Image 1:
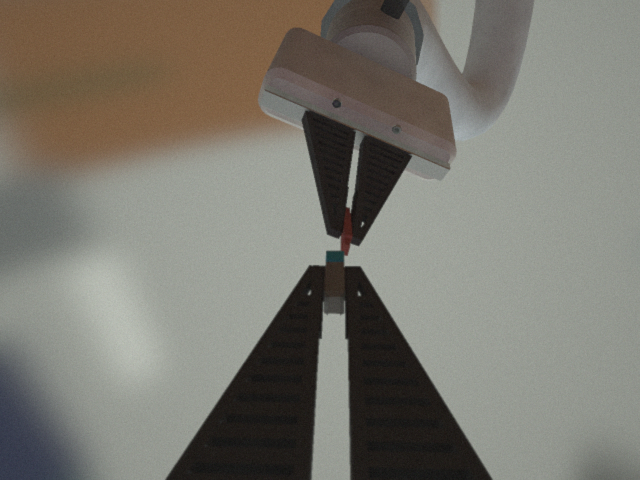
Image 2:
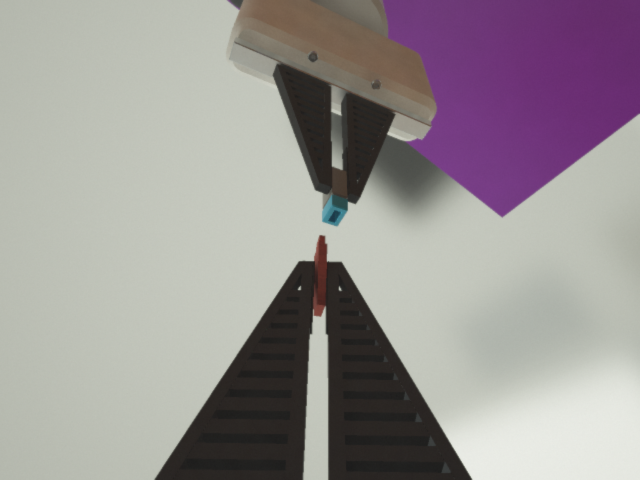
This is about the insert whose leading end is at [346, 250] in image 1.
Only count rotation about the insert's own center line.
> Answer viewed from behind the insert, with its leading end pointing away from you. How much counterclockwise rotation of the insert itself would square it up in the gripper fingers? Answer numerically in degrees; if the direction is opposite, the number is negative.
11
